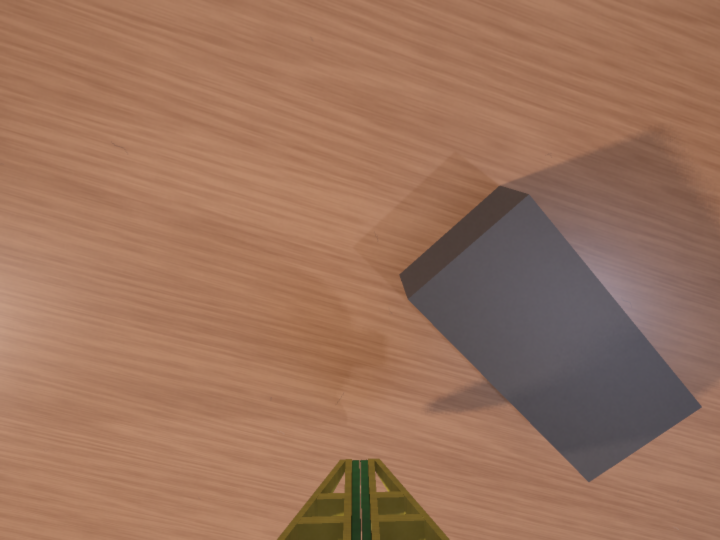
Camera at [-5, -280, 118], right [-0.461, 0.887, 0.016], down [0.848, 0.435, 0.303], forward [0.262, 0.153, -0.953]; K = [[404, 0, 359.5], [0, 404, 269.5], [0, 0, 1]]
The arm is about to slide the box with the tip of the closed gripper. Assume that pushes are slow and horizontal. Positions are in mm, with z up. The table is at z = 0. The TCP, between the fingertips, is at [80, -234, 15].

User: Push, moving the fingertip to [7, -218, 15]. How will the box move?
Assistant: It slides, and turns clockwise by about 35° (seen from above).

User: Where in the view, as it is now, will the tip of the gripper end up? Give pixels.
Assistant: [532, 291]

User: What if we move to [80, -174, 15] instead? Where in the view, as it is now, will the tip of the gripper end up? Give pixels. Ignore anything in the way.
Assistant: [514, 527]
